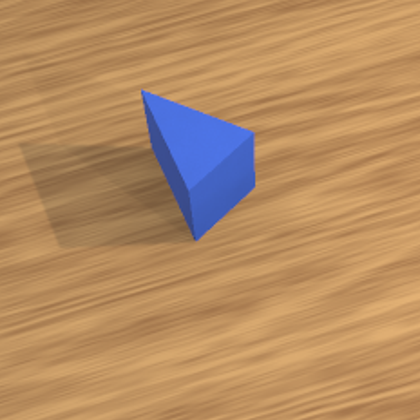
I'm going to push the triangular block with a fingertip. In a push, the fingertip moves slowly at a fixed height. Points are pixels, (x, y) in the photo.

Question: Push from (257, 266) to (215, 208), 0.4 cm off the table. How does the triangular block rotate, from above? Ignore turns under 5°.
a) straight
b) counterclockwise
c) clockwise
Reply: a
